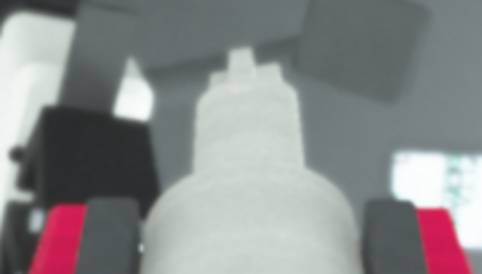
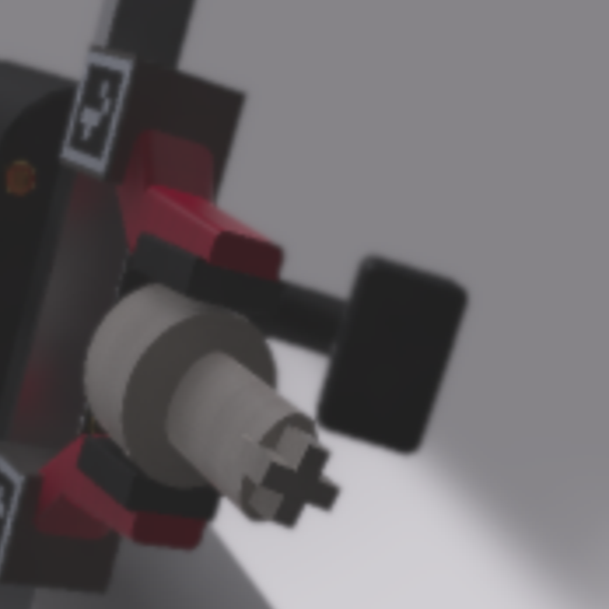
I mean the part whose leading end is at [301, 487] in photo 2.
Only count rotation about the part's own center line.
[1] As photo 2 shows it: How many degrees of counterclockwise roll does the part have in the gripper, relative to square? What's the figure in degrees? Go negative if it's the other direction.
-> -10

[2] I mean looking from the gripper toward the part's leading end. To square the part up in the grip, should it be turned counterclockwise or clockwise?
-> Clockwise

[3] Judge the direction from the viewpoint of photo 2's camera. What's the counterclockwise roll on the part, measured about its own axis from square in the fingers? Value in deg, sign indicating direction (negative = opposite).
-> -10

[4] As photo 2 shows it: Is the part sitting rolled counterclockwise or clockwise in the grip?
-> Clockwise
